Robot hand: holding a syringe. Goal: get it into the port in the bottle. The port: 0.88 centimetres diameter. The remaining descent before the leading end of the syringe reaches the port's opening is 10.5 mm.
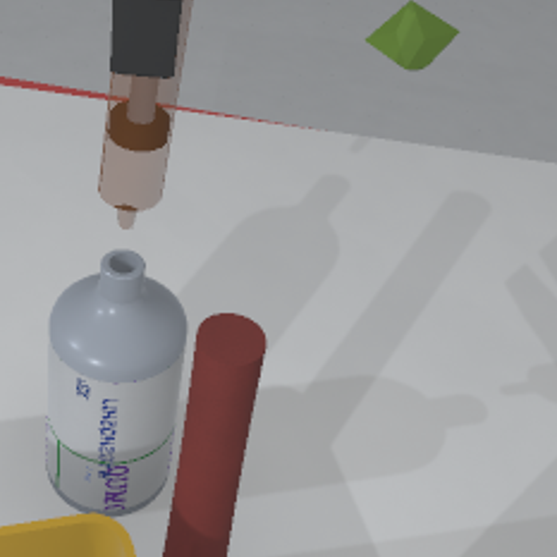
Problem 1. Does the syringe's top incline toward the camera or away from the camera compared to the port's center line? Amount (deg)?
Away, 1 deg

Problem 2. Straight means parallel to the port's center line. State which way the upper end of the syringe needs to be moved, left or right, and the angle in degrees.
Left, 3 degrees

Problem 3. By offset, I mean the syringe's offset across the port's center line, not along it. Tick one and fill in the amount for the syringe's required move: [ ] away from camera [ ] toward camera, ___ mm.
Toward camera, 5 mm

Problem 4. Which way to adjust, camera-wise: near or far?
Near.

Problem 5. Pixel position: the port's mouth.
[123, 263]

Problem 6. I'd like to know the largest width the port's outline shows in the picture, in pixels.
29 px

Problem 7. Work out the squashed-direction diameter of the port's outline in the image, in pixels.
20 px

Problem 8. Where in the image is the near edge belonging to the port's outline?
[122, 273]

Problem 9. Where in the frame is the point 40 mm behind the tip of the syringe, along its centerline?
[141, 110]

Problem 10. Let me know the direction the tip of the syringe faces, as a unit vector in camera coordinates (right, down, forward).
[-0.13, 0.84, 0.53]

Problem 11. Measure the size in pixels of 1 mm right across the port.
3.4

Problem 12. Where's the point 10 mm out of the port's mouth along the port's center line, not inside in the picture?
[125, 237]

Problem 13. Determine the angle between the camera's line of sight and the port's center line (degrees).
48 deg

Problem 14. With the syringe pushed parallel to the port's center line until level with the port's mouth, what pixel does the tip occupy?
[123, 251]

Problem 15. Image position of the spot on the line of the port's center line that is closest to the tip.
[125, 236]

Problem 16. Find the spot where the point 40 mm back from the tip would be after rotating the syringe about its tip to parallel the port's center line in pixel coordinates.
[134, 111]
